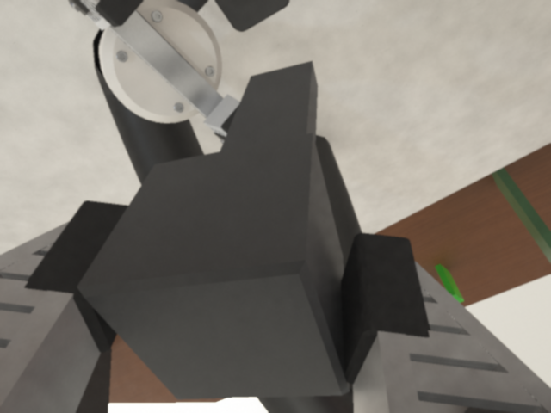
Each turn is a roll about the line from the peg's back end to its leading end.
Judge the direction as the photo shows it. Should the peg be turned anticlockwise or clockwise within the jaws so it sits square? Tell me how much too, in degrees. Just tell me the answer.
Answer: Clockwise, 20 degrees

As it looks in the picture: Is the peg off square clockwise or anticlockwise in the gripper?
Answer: Anticlockwise

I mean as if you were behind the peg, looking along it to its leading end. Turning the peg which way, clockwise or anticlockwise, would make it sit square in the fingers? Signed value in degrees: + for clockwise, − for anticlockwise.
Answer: 20

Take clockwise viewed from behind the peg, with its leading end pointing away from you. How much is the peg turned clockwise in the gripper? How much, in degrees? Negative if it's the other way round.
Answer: -20
